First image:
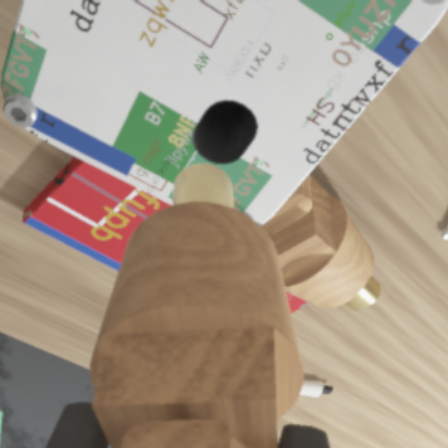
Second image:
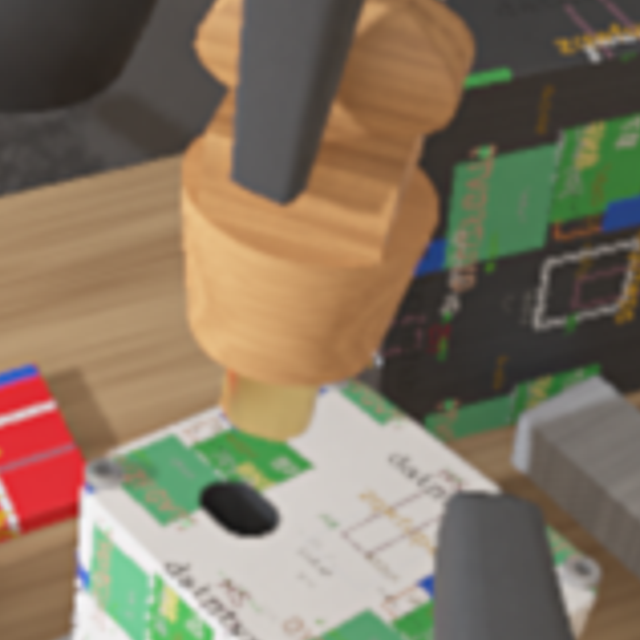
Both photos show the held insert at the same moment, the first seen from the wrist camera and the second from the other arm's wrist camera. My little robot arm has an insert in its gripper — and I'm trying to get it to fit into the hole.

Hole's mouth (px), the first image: (224, 133)
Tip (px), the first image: (204, 195)
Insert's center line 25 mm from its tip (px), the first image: (200, 292)
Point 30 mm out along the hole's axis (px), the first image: (206, 238)
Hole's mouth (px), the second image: (239, 508)
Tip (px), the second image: (266, 413)
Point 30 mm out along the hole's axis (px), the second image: (263, 368)
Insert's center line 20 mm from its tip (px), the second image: (284, 320)
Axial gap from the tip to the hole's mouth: 20 mm
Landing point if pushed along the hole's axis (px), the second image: (250, 505)
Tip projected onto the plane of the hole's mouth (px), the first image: (216, 127)

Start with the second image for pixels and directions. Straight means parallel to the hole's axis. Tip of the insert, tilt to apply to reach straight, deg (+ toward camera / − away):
6°

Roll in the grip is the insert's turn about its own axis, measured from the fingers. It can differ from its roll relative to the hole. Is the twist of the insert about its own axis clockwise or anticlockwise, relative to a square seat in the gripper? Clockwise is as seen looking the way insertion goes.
Anticlockwise

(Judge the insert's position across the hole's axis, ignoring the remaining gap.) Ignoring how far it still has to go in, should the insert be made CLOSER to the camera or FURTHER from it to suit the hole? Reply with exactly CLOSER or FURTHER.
CLOSER

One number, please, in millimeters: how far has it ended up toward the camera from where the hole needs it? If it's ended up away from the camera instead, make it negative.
-1 mm

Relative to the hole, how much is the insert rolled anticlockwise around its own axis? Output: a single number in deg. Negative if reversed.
34

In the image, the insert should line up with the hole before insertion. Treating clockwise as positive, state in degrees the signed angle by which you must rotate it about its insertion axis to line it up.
+34°

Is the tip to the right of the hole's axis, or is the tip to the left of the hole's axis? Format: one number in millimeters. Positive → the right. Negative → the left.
2

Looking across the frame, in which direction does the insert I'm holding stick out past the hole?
To the right.

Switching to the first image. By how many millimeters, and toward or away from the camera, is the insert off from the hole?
1 mm toward the camera.
